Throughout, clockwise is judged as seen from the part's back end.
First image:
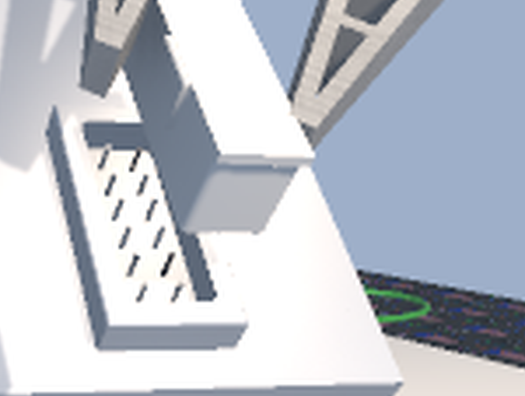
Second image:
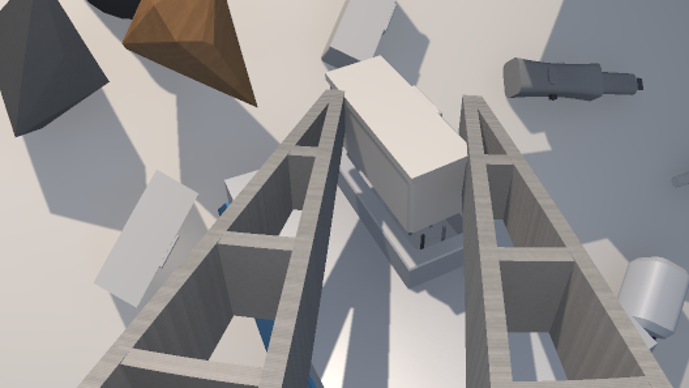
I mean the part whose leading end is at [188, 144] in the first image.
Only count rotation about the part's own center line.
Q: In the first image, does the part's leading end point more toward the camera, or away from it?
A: away
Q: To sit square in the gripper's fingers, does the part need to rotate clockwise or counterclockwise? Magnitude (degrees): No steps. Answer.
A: 31° clockwise
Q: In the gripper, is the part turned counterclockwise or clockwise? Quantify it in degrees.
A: 31° counterclockwise
